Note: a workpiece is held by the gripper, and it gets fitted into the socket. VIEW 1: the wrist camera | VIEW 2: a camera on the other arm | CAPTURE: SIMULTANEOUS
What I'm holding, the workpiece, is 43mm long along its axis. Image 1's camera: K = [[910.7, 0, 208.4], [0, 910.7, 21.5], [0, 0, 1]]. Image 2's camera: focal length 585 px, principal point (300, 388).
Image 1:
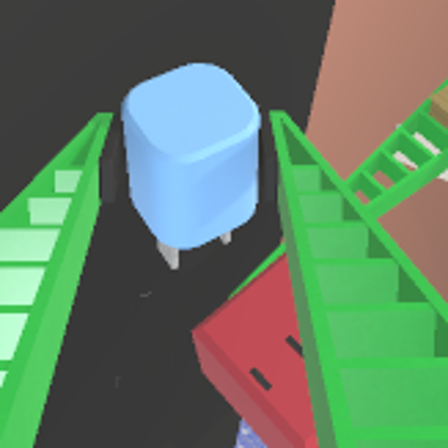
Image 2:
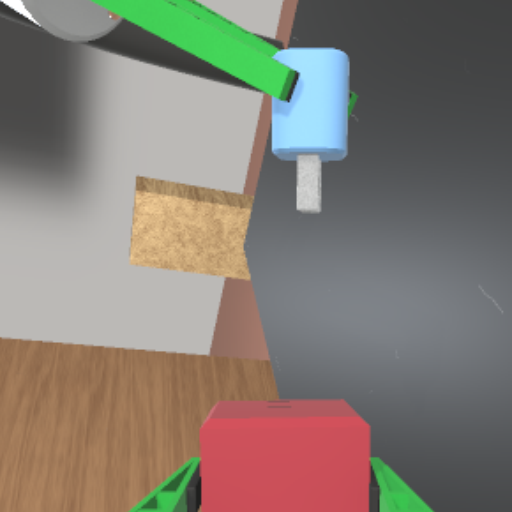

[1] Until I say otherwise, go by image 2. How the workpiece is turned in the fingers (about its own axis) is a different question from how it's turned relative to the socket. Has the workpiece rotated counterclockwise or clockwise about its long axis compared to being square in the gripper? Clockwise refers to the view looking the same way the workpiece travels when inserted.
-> counterclockwise
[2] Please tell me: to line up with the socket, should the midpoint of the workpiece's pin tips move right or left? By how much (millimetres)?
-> left, 10 mm
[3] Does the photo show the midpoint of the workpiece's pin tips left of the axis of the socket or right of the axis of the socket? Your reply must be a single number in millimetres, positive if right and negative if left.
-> 10
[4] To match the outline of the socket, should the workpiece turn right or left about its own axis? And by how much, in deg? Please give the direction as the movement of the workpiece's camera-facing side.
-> right, 9°
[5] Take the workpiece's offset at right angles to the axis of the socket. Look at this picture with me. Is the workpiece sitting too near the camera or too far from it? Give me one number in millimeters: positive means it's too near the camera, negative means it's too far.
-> -11 mm
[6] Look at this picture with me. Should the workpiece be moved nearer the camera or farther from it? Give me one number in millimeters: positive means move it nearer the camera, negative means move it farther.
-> +11 mm
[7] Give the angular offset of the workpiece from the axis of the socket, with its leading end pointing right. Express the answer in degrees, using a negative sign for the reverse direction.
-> -1
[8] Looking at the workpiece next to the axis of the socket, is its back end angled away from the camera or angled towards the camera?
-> towards
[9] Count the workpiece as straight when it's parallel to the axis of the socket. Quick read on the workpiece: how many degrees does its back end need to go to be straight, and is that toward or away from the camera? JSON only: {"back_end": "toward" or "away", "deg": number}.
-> {"back_end": "away", "deg": 8}
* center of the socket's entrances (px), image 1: (278, 362)
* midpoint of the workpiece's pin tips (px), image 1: (194, 245)
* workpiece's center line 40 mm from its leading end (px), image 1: (190, 118)
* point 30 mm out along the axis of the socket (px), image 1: (272, 309)
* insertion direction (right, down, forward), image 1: [0.11, 0.69, 0.72]
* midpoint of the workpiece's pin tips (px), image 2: (309, 211)
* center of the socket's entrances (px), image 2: (278, 404)
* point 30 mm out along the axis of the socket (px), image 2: (277, 305)
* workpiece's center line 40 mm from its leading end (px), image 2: (311, 70)
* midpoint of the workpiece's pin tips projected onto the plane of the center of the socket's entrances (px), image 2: (309, 398)
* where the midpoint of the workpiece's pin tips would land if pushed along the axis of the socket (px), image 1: (221, 361)
